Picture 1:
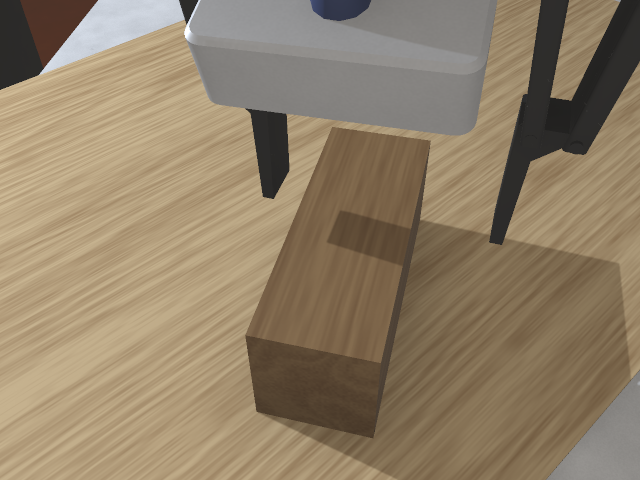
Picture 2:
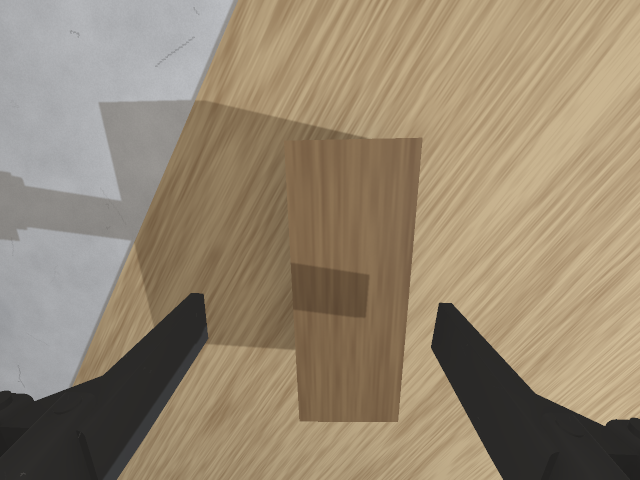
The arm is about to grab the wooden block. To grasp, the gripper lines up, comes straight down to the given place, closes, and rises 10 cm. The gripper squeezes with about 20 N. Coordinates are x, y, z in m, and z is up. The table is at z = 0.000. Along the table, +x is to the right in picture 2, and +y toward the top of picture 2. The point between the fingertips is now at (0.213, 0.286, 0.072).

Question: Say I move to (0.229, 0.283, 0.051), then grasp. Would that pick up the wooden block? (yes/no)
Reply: yes

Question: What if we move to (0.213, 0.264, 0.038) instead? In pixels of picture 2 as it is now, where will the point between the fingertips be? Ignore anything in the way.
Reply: (321, 321)

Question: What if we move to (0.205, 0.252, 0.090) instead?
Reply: (298, 427)
